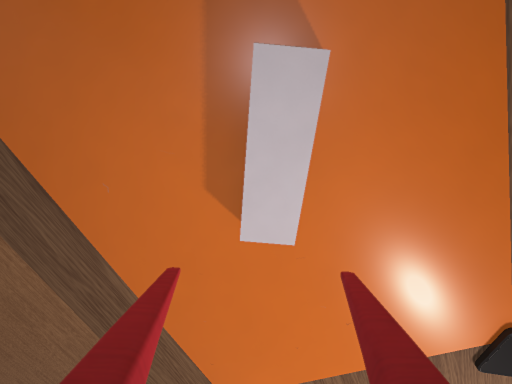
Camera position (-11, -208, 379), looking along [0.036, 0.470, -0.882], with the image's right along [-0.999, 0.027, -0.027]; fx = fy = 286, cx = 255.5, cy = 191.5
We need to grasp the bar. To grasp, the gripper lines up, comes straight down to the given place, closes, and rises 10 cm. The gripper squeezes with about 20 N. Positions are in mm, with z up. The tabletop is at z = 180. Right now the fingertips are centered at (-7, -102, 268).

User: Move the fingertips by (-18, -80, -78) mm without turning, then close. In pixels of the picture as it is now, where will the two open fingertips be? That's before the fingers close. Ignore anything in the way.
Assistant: (222, 86) and (355, 87)

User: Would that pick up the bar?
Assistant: Yes.

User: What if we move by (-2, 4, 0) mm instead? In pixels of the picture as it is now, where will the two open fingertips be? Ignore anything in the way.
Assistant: (186, 275) and (344, 279)

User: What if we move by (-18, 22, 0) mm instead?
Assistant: (218, 299) and (369, 303)
